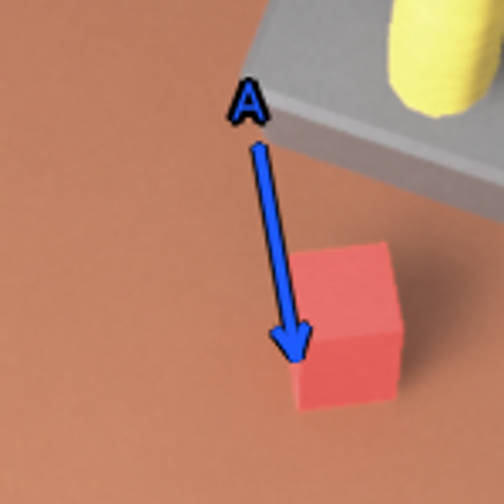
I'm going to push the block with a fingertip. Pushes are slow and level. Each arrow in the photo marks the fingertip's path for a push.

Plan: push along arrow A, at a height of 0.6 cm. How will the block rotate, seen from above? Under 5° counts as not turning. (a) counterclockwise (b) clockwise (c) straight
a
